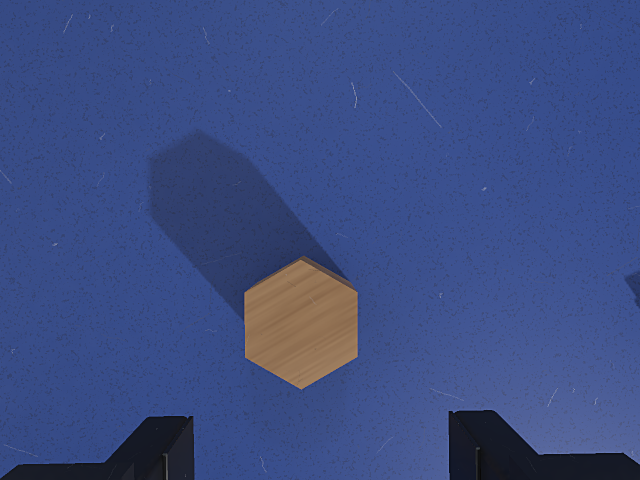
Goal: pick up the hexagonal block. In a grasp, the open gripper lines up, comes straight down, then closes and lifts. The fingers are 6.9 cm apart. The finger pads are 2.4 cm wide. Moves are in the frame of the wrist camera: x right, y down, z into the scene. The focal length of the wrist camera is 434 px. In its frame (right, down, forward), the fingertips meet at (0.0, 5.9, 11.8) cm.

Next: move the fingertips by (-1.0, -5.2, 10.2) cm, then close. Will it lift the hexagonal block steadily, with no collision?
No
